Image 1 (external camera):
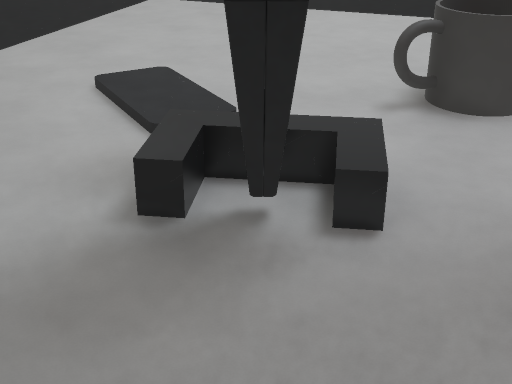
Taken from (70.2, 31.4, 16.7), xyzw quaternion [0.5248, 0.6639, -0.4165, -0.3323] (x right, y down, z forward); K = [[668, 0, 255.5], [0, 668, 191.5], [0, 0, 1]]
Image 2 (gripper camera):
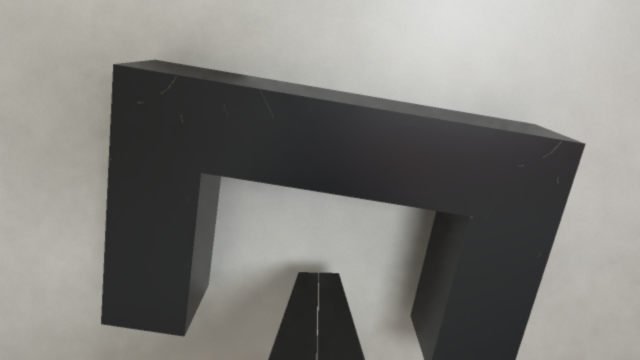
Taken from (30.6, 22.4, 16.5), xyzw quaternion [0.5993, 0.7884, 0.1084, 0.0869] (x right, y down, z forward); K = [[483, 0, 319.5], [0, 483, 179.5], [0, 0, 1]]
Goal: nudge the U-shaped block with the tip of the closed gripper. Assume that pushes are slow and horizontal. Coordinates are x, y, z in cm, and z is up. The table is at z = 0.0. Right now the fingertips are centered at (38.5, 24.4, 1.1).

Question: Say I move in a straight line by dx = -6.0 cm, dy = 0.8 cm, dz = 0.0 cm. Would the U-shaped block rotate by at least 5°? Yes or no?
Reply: Yes
